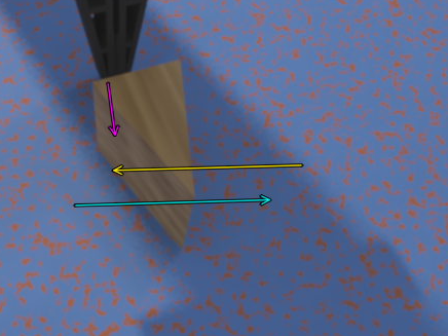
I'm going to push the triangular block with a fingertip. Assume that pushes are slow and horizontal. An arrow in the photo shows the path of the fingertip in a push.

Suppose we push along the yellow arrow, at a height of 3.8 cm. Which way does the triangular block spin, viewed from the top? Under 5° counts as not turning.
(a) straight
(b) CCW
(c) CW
c
